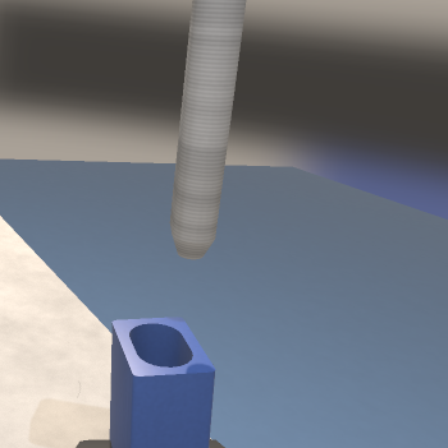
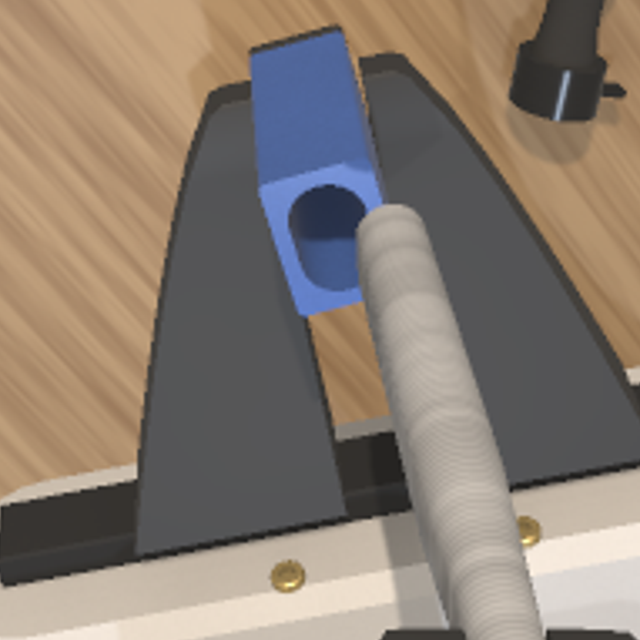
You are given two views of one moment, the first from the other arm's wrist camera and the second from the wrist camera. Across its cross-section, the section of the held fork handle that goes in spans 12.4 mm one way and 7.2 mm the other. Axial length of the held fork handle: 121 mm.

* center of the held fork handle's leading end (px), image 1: (189, 250)
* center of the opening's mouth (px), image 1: (160, 344)
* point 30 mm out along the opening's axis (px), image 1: (168, 172)
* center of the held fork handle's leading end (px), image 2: (385, 235)
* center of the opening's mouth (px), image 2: (333, 238)
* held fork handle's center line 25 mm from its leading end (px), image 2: (427, 381)
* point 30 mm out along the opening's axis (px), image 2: (357, 395)
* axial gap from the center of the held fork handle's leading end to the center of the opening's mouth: 13.9 mm
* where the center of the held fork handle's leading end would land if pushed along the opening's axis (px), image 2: (372, 172)
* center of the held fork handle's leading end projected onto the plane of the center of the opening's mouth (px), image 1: (184, 322)

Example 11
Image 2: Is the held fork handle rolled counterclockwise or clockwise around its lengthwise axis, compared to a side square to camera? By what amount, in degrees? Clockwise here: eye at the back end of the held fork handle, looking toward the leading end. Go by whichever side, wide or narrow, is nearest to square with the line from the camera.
12° clockwise

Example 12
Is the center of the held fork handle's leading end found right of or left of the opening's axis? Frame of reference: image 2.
right

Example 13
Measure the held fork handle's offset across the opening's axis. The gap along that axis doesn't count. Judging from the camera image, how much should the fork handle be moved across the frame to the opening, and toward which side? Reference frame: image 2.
5.7 mm toward the left

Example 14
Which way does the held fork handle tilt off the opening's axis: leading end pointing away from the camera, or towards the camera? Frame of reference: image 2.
towards

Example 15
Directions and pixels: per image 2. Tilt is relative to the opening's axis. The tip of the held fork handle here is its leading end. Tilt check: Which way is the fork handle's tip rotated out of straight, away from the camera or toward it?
The tip is rotated 2° toward the camera.

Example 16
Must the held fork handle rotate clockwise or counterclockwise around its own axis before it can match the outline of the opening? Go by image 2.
counterclockwise

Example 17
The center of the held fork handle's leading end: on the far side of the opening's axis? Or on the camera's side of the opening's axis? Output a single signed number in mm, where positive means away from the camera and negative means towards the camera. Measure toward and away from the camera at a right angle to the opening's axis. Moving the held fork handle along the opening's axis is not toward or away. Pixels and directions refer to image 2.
-7.7

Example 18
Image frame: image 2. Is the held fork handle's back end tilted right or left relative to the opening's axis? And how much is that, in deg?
2° right
